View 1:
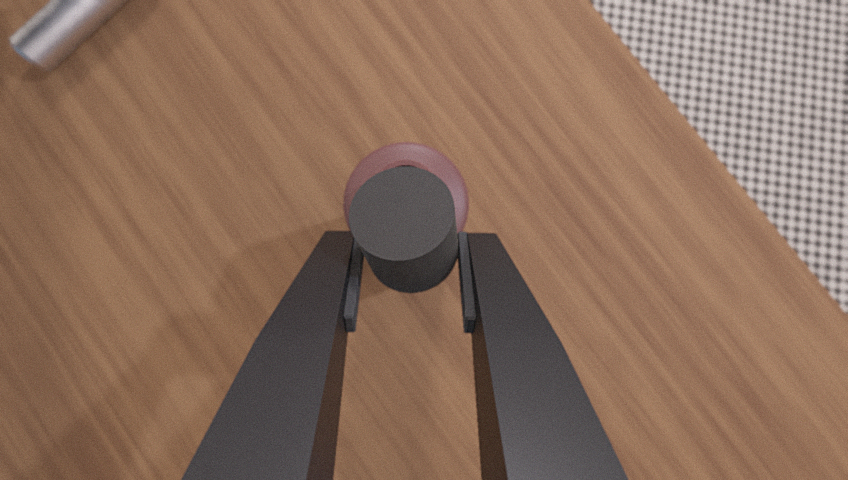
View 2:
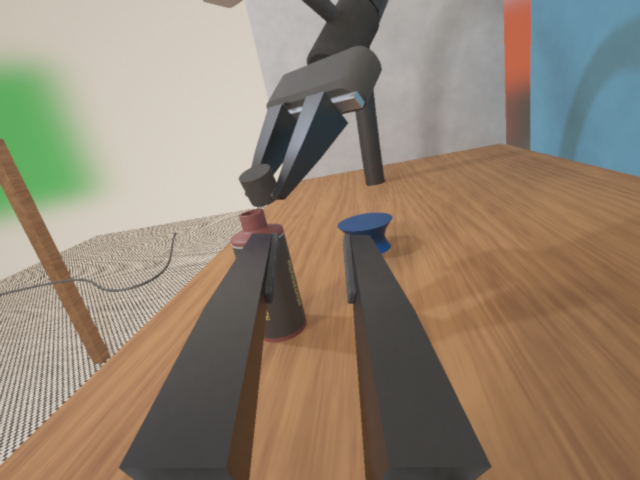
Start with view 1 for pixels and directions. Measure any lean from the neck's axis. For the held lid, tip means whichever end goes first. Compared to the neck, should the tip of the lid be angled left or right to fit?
Left.
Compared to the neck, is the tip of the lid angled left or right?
Right.
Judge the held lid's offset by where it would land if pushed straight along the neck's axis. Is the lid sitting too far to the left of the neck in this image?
No
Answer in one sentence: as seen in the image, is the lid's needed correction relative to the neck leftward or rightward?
Its needed correction is leftward.
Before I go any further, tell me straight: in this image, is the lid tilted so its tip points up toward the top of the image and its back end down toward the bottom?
No
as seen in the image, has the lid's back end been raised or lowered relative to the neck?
it's been raised.
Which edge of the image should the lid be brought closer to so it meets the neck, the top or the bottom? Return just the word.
top
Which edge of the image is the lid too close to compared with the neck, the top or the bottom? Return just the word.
bottom
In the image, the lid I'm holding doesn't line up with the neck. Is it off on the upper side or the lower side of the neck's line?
lower
